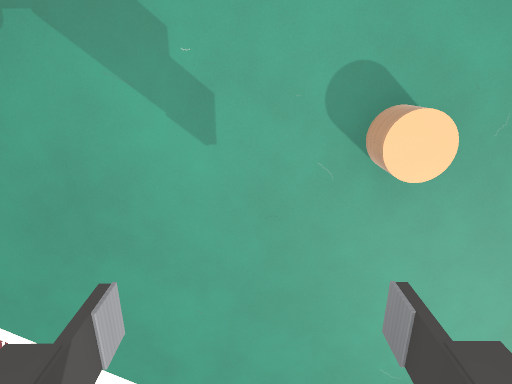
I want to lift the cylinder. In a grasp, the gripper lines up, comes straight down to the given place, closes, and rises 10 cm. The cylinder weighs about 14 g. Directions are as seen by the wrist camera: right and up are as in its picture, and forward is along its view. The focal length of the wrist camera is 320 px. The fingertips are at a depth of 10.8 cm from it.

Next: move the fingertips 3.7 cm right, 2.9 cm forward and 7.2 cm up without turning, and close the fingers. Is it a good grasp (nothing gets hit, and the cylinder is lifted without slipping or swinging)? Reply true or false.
false

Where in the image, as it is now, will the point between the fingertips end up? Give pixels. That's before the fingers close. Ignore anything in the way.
(340, 113)

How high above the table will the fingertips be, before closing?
1.1 cm
